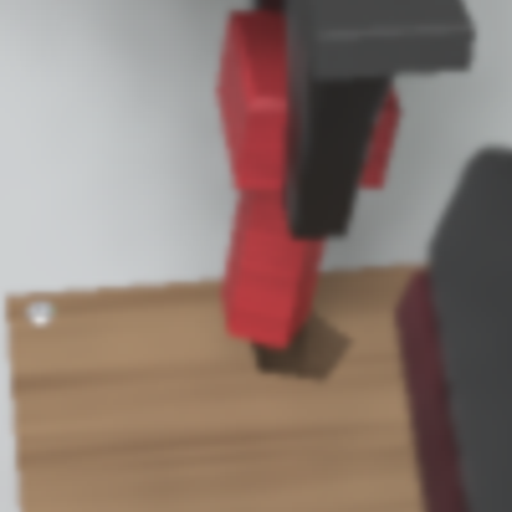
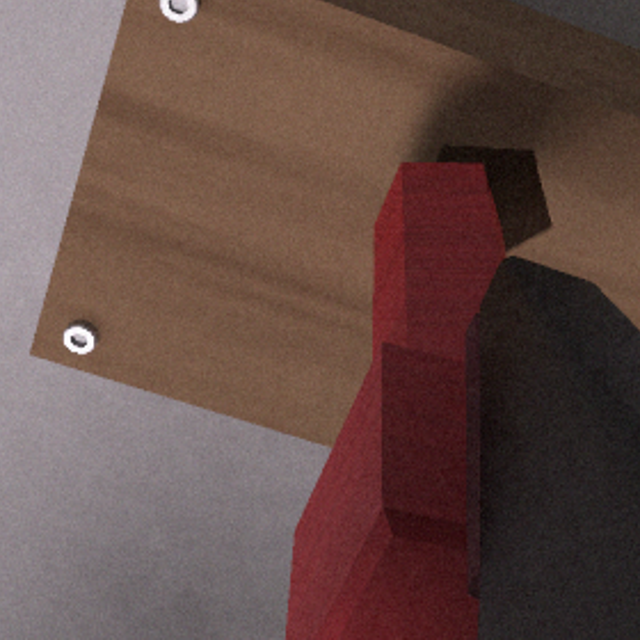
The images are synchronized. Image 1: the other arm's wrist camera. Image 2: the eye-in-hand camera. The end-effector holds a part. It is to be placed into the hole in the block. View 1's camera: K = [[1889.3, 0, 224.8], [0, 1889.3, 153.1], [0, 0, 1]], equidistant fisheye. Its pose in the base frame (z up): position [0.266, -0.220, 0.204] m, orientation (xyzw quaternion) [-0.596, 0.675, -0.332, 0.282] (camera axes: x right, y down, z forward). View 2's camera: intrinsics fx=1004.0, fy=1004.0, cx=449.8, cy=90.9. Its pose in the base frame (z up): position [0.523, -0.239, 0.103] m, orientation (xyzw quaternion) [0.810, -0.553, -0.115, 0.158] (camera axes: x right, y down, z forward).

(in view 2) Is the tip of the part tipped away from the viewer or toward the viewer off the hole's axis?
Toward
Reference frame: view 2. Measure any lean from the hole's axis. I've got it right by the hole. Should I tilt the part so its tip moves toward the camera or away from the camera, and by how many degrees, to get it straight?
Tip away from the camera, 6°
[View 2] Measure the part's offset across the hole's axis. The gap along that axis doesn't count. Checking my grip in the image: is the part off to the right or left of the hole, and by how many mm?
Left, 5.1 mm
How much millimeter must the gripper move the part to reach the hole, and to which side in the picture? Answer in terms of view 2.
5.1 mm to the right
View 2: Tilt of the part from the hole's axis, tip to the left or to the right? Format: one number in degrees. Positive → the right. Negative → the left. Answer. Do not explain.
-4
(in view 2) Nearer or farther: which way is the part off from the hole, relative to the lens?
Nearer
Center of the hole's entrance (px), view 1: (298, 344)
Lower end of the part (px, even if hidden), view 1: (261, 318)
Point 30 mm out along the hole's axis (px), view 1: (306, 194)
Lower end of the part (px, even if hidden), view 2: (438, 204)
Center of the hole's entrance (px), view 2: (483, 203)
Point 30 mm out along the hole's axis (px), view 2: (490, 369)
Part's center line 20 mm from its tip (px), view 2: (449, 328)
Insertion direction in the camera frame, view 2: [0.01, -0.38, 0.92]
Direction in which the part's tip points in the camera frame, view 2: [-0.06, -0.47, 0.88]
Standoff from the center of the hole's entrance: 5.5 mm
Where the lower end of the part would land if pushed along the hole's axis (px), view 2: (439, 181)
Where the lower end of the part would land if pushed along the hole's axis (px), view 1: (260, 343)
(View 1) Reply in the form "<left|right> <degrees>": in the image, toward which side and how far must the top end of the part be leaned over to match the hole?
left 6
